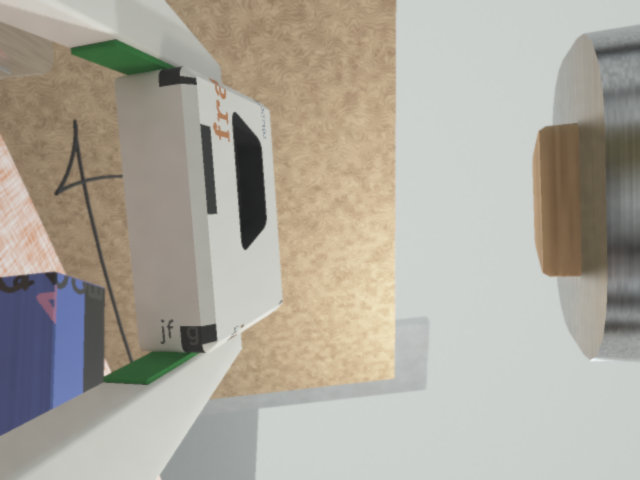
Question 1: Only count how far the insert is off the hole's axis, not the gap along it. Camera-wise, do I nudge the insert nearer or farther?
nearer

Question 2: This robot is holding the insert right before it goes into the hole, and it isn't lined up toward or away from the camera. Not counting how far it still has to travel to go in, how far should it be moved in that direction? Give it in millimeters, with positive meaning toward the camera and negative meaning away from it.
+4.6 mm

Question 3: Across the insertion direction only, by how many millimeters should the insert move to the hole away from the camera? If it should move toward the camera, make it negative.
-4.6 mm

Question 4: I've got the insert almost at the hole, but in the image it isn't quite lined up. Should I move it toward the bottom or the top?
top

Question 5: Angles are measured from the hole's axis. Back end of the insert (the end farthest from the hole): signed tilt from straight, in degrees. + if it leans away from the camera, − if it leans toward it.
-3°
